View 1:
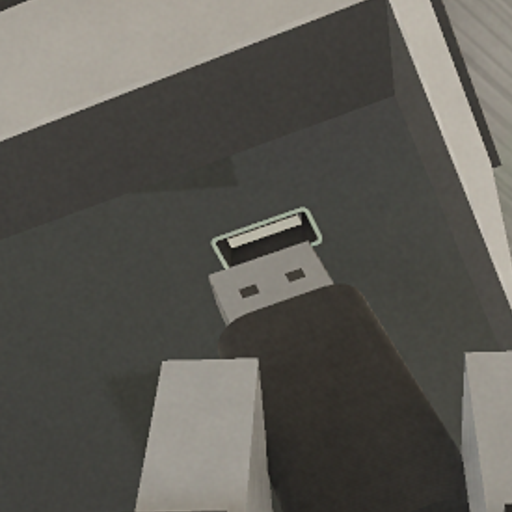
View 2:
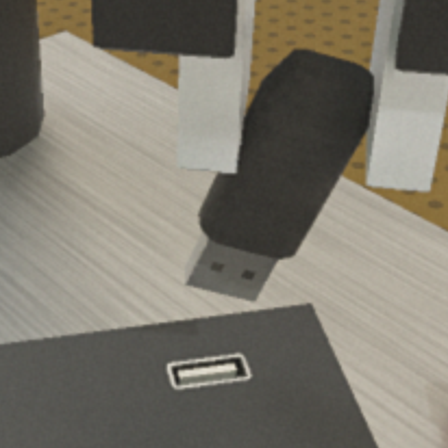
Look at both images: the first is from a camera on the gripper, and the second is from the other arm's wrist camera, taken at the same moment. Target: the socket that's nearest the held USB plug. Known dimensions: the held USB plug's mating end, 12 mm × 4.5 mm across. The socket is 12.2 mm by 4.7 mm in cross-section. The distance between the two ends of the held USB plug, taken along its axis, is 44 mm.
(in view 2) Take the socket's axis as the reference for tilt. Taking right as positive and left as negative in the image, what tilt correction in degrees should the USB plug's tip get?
18.2°

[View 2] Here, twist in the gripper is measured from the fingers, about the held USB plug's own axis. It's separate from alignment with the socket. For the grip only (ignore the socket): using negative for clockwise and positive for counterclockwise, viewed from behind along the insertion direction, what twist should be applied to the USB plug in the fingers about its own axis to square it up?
-9.0°

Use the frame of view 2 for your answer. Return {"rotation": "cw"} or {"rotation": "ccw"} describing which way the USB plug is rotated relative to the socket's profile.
{"rotation": "cw"}

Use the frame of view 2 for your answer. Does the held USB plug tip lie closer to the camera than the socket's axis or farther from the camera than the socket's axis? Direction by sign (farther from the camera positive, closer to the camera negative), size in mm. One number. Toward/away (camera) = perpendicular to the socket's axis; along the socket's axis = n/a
5.3
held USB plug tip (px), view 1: (262, 272)
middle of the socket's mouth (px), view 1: (266, 240)
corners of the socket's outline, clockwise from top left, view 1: (214, 241), (304, 210), (319, 240), (230, 270)
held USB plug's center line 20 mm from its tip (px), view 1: (316, 376)
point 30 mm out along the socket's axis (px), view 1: (253, 397)
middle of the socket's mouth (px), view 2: (208, 371)
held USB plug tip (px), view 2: (219, 285)
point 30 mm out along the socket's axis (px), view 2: (215, 235)
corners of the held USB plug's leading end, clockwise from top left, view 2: (184, 267), (253, 284), (255, 303), (184, 286)
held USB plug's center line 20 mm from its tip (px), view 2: (266, 196)
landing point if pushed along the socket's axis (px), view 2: (215, 348)
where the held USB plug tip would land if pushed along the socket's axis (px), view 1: (268, 203)
